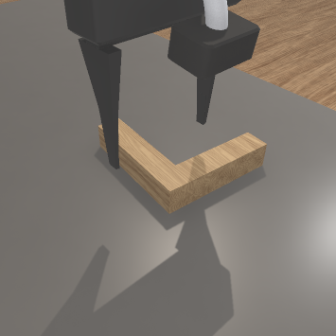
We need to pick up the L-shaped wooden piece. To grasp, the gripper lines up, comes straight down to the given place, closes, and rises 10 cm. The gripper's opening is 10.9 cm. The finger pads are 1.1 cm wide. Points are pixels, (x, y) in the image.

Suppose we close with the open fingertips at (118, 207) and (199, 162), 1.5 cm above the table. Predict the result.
A finger hits the L-shaped wooden piece on the way in.
